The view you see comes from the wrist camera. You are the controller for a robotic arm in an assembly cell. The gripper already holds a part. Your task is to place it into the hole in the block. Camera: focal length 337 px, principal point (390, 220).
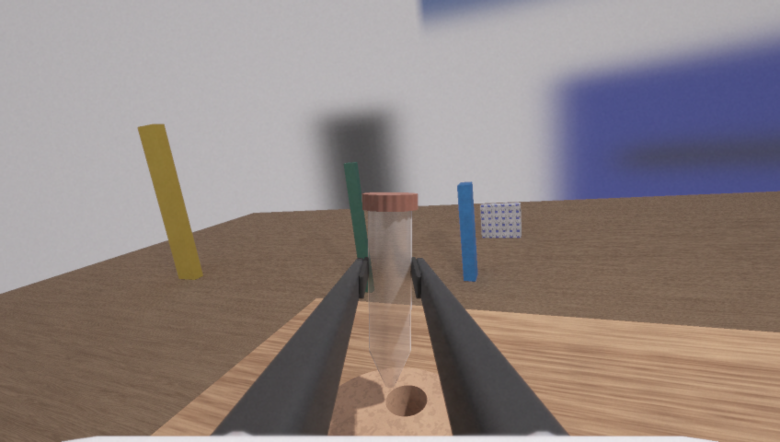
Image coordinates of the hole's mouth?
(406, 400)
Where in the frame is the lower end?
(389, 384)
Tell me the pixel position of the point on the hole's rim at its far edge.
(404, 385)
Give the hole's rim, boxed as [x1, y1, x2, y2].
[385, 385, 427, 416]
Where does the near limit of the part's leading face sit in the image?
(390, 387)
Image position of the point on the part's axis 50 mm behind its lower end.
(389, 289)
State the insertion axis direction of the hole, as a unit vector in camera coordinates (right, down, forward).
[0.11, 0.97, 0.23]
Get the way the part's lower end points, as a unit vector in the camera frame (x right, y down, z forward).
[0.00, 0.99, 0.13]
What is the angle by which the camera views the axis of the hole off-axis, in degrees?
49.0°
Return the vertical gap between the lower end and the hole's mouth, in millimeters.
10.6 mm
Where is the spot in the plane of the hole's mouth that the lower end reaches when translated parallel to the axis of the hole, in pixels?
(392, 402)
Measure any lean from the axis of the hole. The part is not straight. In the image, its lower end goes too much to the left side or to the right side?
left
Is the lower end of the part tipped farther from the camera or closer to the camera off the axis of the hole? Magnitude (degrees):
closer, 5.1°
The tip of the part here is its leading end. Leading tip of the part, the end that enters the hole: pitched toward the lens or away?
Toward the lens
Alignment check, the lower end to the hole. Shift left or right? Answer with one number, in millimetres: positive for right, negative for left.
7.3
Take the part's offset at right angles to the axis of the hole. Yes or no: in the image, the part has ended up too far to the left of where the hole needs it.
Yes
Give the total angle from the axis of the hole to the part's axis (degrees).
8.6°
